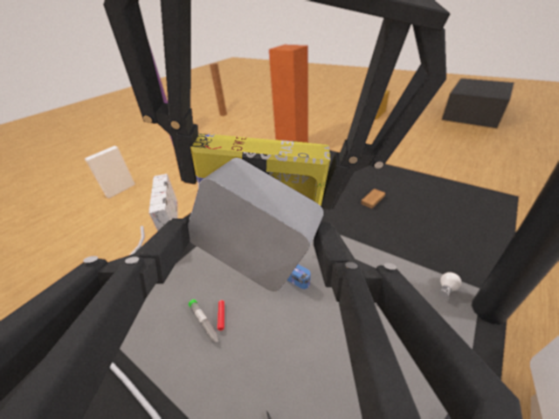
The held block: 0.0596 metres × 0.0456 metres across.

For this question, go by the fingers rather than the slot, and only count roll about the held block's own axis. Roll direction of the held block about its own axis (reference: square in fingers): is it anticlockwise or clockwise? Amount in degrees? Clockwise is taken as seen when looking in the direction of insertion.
Clockwise, 22°
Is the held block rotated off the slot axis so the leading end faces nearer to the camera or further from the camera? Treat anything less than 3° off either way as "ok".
Further
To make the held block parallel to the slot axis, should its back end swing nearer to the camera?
No
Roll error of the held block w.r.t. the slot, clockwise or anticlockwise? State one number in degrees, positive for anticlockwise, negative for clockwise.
-19
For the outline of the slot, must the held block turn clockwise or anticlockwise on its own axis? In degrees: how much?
Anticlockwise, 19°
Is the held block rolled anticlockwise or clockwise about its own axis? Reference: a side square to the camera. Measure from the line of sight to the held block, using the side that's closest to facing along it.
Anticlockwise
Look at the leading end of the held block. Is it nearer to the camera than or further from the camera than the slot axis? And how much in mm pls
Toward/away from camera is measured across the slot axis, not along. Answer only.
Nearer, 8.2 mm
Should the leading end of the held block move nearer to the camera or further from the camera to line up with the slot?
Further
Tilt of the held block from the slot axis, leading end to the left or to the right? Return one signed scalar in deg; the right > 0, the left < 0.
16
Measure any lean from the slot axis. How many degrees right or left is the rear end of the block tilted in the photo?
16° left.
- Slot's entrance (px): (267, 201)
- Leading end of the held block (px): (264, 211)
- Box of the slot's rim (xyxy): [218, 166, 319, 230]
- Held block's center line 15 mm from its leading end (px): (254, 224)
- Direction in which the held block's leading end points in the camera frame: [0.34, -0.48, 0.81]
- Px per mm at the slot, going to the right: 1.5
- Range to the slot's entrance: 18.0 cm
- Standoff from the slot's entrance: 18.6 mm
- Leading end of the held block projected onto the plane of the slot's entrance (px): (268, 191)
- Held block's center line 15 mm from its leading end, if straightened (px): (261, 229)
